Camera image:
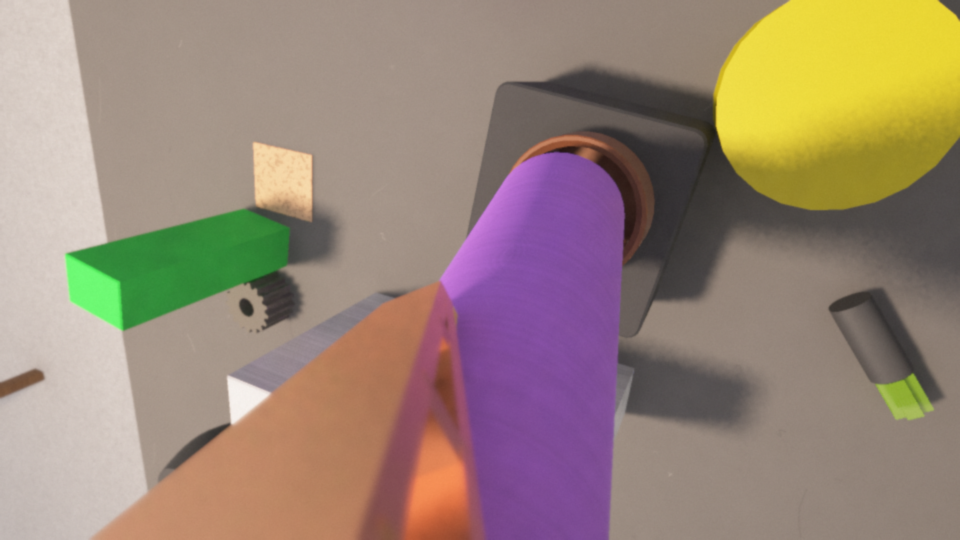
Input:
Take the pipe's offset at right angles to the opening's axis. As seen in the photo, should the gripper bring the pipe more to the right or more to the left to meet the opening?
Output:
It should bring it more to the right.
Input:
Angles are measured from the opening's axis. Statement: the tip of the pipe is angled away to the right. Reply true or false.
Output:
false
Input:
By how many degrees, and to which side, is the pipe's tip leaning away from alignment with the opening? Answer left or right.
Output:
11 degrees, left
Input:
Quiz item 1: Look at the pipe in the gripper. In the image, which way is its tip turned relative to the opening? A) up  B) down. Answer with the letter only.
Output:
A
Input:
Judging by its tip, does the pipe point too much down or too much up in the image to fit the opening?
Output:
up
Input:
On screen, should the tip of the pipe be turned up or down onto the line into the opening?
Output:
down
